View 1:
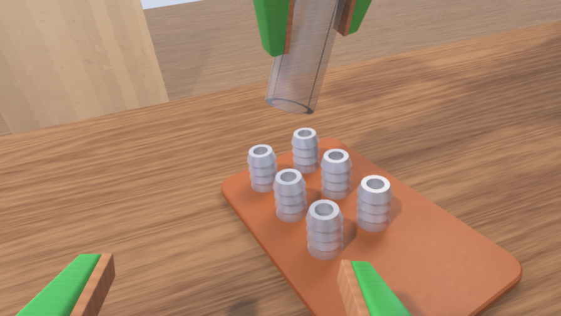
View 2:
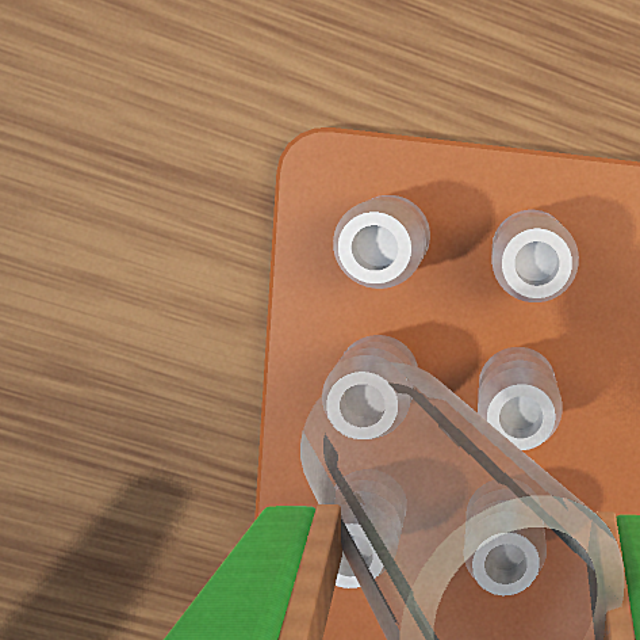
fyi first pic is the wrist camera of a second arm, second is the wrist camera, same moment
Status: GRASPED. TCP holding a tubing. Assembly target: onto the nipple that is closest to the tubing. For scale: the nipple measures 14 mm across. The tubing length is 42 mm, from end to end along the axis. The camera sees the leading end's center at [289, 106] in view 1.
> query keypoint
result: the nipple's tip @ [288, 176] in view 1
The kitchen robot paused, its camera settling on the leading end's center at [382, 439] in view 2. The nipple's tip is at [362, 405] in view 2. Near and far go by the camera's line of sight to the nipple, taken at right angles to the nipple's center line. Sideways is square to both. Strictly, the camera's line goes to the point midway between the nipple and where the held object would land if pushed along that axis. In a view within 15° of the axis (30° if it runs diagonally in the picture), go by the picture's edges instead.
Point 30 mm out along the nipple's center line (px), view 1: [282, 111]
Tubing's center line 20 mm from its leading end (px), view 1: [302, 54]
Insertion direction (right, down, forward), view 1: [0.09, 0.82, 0.56]
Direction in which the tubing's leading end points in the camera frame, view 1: [-0.23, 0.90, 0.38]
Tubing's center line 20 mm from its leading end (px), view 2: [433, 503]
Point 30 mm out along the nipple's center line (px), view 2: [326, 478]
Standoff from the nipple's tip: 0.0285 m
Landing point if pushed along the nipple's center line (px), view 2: [405, 378]
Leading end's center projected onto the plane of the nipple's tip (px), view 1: [294, 165]
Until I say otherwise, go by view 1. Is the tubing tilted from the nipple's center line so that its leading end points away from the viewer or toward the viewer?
Toward
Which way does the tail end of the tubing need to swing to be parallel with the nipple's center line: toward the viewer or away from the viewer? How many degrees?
Toward, 11°
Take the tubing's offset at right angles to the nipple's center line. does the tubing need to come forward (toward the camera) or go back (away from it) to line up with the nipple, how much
forward, 7.3 mm
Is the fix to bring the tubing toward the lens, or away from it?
Toward the lens, 7.3 mm.
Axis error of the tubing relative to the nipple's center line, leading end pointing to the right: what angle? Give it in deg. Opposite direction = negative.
-19
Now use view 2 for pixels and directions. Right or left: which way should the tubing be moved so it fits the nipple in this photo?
left
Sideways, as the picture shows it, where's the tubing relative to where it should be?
Too far right
